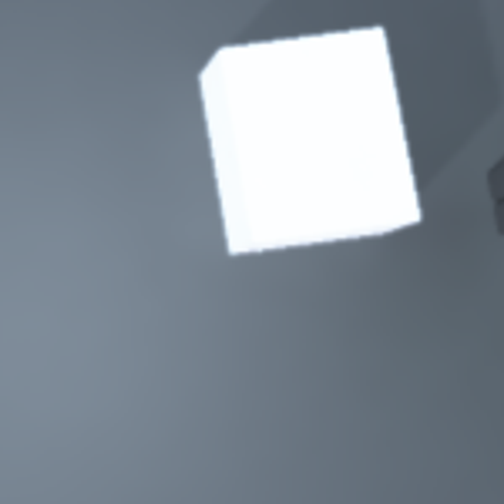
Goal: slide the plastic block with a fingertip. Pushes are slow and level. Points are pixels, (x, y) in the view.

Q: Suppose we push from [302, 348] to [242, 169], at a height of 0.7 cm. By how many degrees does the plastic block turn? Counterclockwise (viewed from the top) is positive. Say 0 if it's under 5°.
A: -30
